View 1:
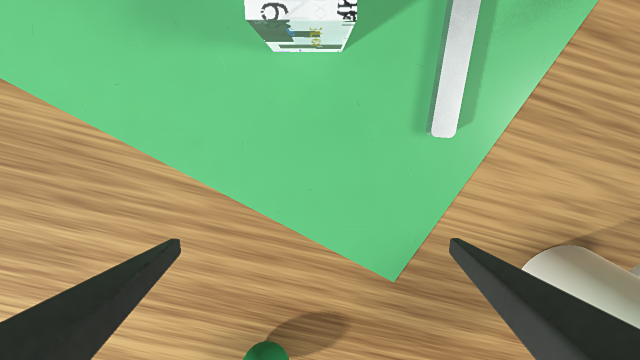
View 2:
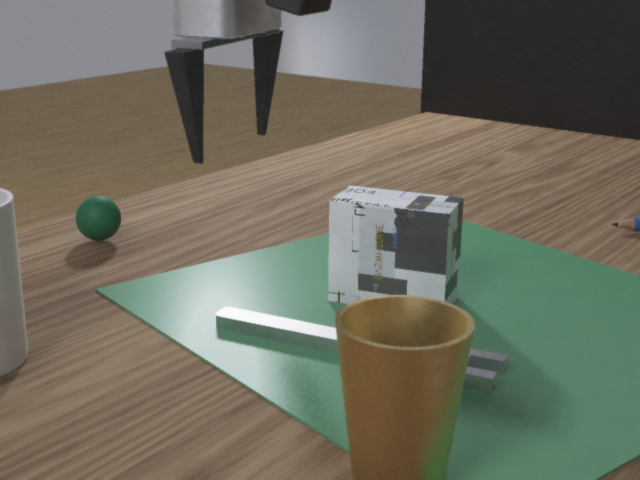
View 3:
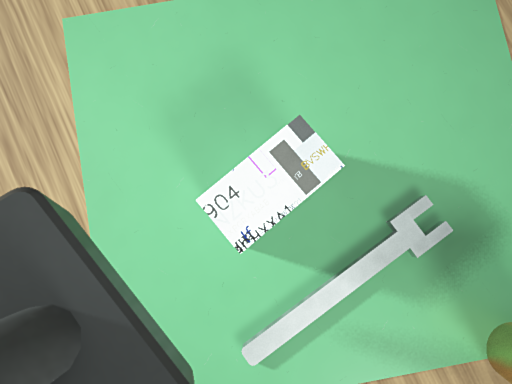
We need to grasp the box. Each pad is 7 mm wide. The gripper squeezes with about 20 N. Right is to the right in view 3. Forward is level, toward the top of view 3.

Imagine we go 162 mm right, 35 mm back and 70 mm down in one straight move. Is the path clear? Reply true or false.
true
